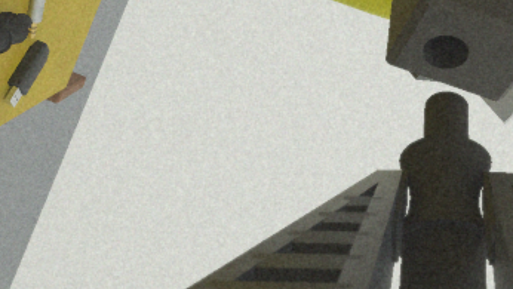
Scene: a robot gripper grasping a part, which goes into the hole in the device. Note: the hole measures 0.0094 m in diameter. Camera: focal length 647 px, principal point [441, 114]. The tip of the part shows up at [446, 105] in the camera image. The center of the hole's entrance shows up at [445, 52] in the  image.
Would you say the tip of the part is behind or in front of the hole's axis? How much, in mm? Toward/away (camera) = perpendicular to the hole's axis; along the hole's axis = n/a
3.6 mm behind

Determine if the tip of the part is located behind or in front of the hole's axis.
Behind

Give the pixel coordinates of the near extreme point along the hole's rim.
[446, 35]

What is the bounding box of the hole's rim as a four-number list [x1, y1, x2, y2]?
[422, 35, 468, 68]

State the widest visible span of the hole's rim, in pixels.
46

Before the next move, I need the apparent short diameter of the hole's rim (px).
34

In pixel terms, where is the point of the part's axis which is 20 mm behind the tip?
[444, 190]

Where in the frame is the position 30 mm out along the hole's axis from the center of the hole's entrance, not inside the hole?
[442, 173]

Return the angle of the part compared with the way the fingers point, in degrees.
34

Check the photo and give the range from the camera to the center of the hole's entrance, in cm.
13.1 cm

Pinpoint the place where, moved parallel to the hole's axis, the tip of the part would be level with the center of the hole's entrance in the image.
[447, 65]

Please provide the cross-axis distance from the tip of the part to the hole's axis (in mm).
3.6
